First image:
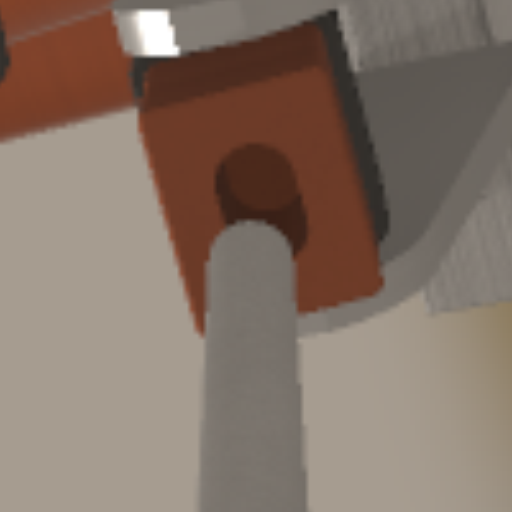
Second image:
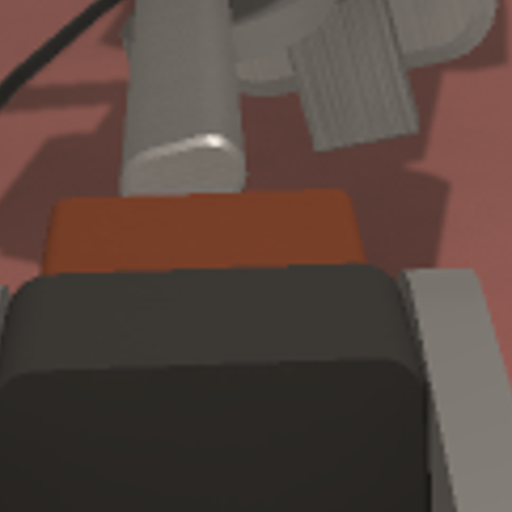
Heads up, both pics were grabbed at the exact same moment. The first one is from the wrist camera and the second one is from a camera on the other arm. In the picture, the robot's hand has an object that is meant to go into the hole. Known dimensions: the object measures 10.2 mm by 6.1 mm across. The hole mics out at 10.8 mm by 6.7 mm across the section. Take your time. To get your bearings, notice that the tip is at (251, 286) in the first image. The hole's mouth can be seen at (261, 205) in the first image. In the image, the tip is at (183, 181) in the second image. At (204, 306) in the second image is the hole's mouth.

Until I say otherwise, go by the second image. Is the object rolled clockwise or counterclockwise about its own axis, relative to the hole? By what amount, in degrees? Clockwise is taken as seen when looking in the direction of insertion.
13° clockwise

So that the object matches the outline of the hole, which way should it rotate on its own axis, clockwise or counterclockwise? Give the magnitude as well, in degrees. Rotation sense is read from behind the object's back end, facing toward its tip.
13° counterclockwise

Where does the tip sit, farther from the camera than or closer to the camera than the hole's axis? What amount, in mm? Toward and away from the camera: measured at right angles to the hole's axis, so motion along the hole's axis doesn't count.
0.5 mm closer

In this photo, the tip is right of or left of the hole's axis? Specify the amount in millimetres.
1.4 mm left

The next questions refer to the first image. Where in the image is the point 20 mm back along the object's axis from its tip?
(252, 384)

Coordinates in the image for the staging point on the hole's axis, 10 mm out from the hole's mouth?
(262, 242)

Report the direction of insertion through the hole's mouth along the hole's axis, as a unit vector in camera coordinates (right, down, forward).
[-0.02, -0.16, 0.99]

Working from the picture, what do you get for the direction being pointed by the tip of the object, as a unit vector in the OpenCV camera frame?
[-0.02, -0.16, 0.99]

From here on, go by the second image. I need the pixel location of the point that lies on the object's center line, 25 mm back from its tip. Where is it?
(182, 90)

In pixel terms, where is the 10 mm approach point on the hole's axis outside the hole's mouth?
(202, 252)

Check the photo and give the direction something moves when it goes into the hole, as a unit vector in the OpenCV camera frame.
[0.02, 0.14, -0.99]

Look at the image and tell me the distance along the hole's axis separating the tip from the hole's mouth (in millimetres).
24.2

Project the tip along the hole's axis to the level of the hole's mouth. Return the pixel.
(184, 299)

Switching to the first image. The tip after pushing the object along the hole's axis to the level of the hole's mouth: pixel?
(251, 192)
